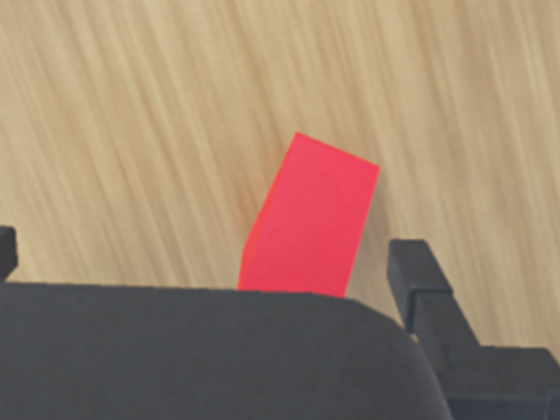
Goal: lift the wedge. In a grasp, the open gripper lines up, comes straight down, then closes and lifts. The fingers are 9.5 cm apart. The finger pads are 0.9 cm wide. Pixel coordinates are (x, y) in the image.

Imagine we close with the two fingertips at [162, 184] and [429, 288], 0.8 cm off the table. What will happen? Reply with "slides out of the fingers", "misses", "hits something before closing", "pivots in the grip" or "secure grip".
secure grip
